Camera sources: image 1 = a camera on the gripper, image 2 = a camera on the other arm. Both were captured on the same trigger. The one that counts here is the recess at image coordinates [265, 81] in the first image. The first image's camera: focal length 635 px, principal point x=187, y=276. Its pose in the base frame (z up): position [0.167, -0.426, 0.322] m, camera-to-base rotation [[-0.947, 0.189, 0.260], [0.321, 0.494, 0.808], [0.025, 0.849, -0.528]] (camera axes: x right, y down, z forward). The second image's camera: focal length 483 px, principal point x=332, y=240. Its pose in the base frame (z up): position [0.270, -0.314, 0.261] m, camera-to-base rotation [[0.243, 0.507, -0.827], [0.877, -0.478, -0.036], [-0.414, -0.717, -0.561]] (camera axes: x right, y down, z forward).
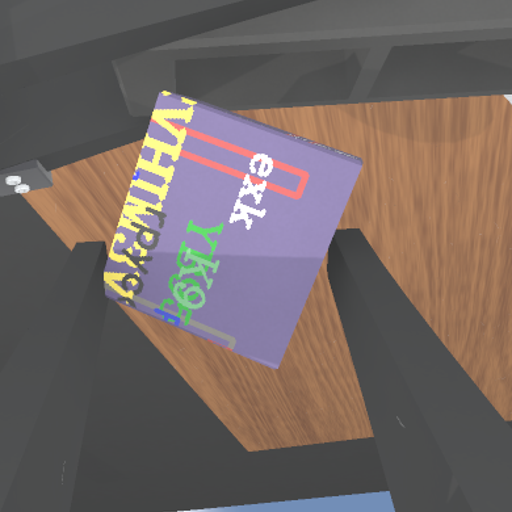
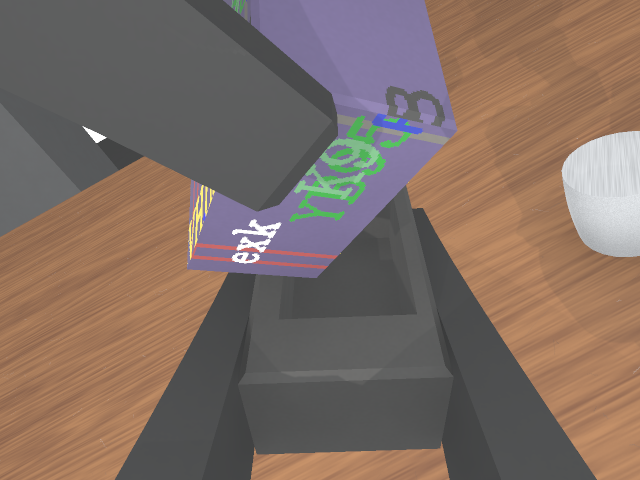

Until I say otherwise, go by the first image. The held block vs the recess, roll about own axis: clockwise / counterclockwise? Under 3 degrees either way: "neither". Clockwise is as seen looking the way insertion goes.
Counterclockwise

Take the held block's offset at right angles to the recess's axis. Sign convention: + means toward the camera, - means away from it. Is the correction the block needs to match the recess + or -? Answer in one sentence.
The correction is -.

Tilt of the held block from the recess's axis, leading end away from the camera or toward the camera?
Toward

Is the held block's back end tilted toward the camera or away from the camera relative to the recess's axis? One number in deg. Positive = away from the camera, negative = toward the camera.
24

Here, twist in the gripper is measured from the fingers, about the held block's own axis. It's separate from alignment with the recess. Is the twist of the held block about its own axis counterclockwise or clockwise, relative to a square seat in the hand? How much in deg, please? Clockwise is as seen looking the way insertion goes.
Counterclockwise, 14 degrees

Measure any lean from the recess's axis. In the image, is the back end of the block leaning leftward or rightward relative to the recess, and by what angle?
Leftward, 24°

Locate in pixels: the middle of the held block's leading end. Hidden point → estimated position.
x=267, y=126

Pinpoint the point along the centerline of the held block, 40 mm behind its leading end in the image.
x=206, y=292

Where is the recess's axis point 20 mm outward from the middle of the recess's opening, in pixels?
x=270, y=158

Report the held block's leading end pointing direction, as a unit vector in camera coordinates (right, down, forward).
[0.32, -0.90, -0.28]

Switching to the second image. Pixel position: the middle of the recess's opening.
x=344, y=241

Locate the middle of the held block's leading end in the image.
x=251, y=175

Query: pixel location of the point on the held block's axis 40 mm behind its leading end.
x=326, y=12

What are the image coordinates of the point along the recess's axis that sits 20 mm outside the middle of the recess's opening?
x=341, y=164

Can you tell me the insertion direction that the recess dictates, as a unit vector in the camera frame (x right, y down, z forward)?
[0.04, 0.78, 0.62]

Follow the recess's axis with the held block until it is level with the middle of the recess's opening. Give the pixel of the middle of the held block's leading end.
x=264, y=249

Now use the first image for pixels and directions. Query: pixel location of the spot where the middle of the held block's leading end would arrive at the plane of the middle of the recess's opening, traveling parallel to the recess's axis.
x=262, y=43
